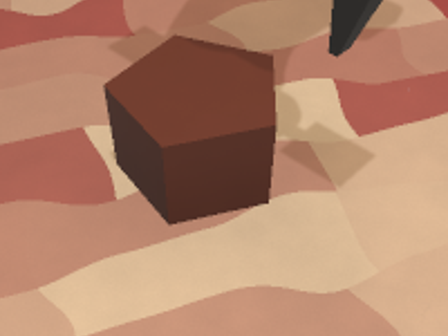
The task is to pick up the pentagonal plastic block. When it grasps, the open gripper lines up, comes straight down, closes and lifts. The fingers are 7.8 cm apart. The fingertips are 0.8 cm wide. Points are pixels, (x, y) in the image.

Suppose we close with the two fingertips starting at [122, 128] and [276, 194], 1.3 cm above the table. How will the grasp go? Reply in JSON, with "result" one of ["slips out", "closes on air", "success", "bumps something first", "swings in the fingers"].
{"result": "success"}
